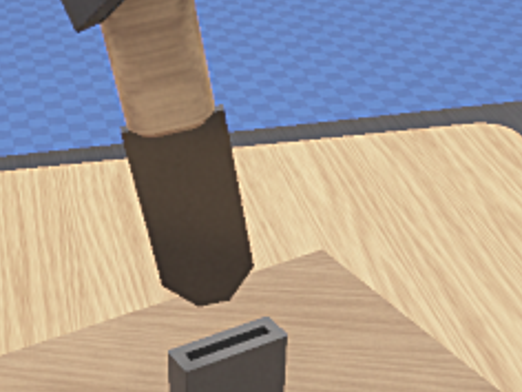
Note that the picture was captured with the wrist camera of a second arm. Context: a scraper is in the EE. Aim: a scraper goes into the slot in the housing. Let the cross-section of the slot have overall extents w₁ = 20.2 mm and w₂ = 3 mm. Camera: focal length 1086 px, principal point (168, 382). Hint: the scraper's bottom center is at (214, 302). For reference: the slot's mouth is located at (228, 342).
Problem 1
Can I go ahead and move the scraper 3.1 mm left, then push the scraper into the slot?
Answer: Not yet. That move goes the wrong way. Tilt the scraper's back end 10° right and 6° away from the camera, pivoting on its bottom. Turn it 25° counterclockwise, as seen from its back end. Move the scraper 3.1 mm right. Then slide it straight in.
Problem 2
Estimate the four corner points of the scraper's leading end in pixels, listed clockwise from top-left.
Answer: (198, 303), (229, 297), (229, 300), (198, 307)
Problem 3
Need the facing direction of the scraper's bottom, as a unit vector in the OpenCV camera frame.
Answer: [0.20, 0.70, 0.69]
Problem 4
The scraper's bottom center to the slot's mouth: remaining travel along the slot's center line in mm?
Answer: 11.0 mm
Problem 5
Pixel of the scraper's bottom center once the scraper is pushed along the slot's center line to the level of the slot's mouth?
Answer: (213, 344)
